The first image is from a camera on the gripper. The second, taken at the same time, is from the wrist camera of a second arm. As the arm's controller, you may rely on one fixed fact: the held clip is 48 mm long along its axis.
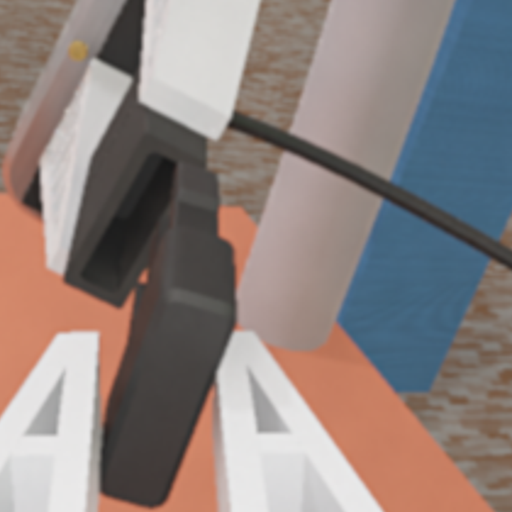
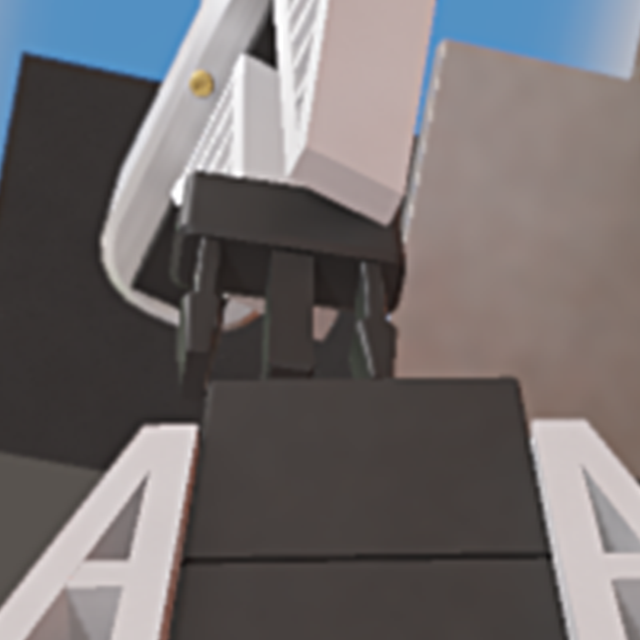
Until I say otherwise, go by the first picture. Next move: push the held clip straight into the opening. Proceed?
Not yet. Roll the held clip 10.7° clockwise, as seen from its tail end. Move the held clip 6.7 mm left and 6.3 mm farther from the camera. Then guide it straight in.
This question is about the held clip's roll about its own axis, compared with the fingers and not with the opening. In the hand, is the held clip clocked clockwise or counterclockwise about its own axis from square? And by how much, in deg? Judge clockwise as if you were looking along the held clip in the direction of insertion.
17.9° clockwise
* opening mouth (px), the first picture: (132, 224)
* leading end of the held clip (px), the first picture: (175, 235)
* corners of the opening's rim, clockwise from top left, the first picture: (151, 149), (190, 169), (115, 295), (78, 277)
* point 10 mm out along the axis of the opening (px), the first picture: (129, 252)
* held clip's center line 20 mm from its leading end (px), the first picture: (170, 296)
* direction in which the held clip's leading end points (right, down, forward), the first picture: [0.05, -0.45, 0.89]
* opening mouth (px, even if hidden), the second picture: (365, 429)
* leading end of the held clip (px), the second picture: (287, 389)
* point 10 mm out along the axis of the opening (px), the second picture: (364, 381)
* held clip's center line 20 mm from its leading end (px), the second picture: (288, 305)
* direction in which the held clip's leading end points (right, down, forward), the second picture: [0.05, 0.49, -0.87]
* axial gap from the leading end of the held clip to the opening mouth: 15.3 mm
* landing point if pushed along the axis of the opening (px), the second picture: (281, 462)
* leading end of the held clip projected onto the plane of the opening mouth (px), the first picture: (177, 193)
